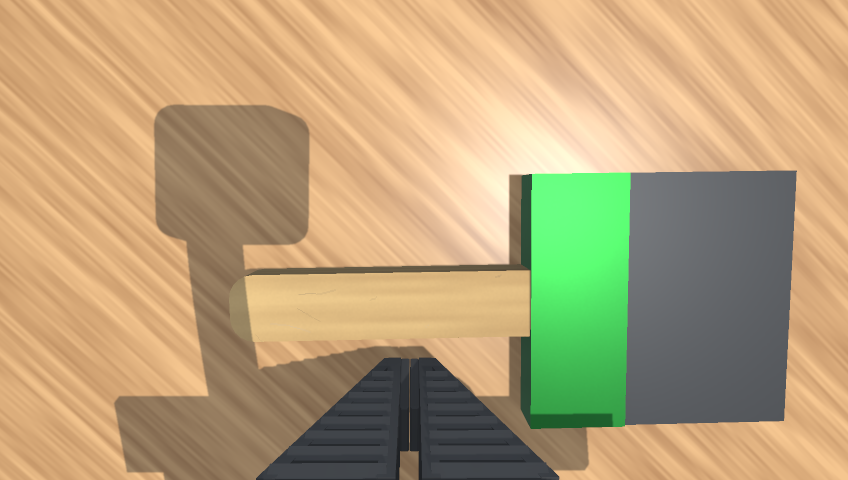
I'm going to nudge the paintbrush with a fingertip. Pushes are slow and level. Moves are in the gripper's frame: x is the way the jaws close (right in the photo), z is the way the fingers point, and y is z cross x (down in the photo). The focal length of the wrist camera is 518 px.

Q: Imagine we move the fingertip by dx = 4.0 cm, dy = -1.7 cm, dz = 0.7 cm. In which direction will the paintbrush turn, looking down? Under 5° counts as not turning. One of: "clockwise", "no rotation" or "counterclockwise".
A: no rotation

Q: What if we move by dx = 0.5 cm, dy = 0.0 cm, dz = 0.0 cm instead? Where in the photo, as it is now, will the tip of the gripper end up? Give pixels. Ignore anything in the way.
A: (428, 379)

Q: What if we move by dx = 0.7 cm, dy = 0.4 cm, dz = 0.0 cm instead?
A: (436, 391)

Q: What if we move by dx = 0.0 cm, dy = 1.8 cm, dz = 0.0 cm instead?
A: (409, 426)

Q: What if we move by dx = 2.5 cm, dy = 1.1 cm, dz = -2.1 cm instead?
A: (507, 470)

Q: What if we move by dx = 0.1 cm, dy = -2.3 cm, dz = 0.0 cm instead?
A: (413, 311)
